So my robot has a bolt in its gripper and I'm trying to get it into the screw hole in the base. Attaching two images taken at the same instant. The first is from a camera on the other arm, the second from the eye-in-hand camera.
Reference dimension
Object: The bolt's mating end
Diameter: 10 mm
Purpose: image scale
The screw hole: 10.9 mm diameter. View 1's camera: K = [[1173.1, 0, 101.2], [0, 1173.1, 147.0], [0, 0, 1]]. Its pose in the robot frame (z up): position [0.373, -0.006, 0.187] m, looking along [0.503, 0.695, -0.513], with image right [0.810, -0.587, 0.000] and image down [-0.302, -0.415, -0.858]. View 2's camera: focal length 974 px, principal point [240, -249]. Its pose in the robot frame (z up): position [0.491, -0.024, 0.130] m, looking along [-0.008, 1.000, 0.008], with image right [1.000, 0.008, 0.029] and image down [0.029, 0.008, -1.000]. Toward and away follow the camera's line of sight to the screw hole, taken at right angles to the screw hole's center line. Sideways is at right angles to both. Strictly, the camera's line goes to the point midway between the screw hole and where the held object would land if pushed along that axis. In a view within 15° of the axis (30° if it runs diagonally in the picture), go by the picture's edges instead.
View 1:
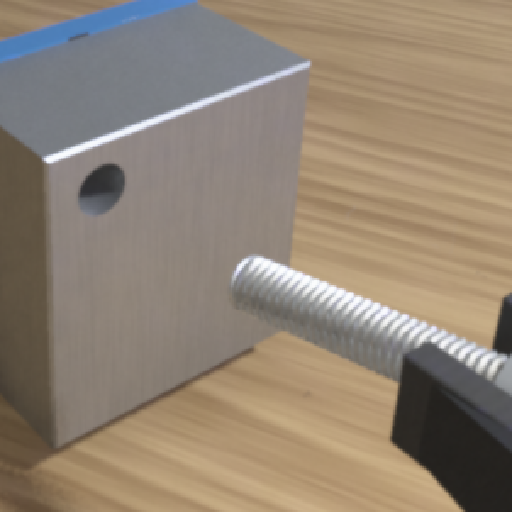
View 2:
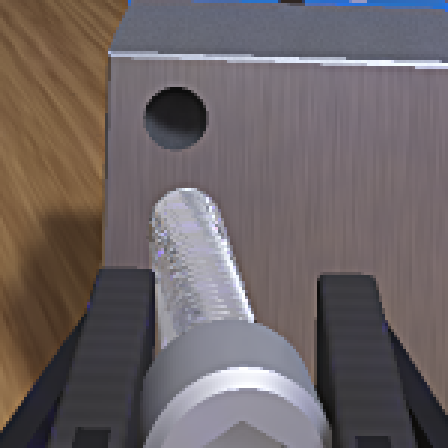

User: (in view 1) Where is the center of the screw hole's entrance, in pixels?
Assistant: [102, 190]
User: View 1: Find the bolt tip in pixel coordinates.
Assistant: [246, 282]
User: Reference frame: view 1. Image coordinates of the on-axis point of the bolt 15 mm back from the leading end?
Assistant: [319, 313]
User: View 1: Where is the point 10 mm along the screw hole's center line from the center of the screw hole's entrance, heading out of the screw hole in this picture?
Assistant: [134, 214]
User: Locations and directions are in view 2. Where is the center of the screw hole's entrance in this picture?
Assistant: [176, 118]
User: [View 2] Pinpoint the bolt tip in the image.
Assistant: [184, 225]
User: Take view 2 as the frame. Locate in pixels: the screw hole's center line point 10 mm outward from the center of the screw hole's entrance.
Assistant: [171, 141]
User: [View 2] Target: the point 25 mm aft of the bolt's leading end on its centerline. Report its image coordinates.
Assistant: [201, 303]
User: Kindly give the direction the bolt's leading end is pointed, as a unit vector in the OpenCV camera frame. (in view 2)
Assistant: [-0.13, 0.14, 0.98]
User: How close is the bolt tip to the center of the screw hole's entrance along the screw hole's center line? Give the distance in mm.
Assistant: 35.6 mm
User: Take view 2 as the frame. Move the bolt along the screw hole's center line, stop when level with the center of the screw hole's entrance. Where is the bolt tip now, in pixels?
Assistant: [198, 125]
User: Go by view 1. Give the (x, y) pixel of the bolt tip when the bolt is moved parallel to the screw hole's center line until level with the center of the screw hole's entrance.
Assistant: [118, 188]
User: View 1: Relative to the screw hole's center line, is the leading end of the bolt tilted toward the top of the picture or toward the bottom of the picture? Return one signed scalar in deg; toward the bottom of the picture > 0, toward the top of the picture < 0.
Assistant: 11
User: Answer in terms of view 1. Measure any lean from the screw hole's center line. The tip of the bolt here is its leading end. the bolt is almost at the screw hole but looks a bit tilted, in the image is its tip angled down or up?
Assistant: its tip is angled down.
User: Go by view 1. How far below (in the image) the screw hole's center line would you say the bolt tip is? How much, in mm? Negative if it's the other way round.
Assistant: -2.1
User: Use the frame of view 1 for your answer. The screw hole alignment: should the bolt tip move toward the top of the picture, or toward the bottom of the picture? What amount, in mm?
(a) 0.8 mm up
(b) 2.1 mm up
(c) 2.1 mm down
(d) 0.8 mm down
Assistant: c
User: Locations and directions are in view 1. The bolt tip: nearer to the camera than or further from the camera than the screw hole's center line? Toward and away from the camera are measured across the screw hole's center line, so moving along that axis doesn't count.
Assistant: Further
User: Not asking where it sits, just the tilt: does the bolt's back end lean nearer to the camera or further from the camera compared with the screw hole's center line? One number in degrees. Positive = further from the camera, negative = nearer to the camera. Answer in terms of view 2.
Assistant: -9
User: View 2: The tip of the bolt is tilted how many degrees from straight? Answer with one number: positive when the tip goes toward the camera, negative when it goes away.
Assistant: -9°
